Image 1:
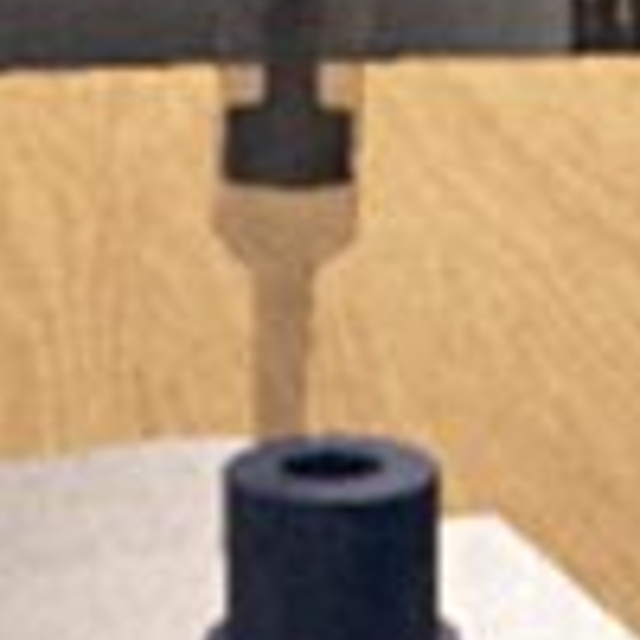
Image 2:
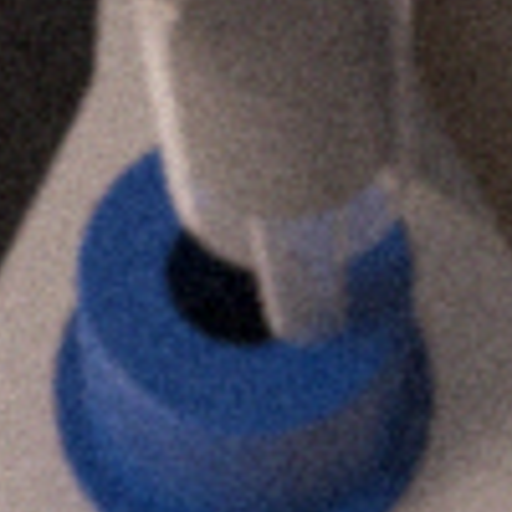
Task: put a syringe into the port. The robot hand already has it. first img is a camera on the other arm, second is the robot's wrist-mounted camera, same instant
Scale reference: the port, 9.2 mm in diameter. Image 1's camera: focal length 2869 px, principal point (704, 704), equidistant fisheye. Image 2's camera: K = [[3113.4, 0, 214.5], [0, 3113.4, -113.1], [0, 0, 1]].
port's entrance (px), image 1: (330, 465)
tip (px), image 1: (277, 443)
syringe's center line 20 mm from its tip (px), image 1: (285, 214)
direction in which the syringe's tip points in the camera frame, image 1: [-0.07, 0.94, 0.33]
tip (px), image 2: (307, 309)
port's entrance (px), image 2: (245, 272)
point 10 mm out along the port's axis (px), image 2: (247, 193)
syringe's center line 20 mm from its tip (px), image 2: (288, 144)
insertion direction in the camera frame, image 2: [0.00, 0.52, 0.85]
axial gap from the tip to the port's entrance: 2 mm
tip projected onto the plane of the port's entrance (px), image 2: (305, 326)
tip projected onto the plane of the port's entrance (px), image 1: (277, 469)

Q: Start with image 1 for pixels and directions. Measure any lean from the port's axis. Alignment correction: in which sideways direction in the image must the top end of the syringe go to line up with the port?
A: Left

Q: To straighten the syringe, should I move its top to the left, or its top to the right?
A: Top to the left

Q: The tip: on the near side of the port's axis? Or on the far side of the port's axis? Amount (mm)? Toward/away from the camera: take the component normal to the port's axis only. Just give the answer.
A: 1 mm to the near side

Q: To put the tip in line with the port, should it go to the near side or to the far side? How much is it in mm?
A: 1 mm to the far side

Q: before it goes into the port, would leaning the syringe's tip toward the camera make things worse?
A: yes

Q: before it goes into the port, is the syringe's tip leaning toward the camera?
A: yes

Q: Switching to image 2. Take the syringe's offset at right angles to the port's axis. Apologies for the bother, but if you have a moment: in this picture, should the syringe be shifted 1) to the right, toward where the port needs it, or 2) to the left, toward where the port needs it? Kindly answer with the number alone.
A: 2

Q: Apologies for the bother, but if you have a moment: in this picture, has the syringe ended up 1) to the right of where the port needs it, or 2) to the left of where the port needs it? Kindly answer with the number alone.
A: 1
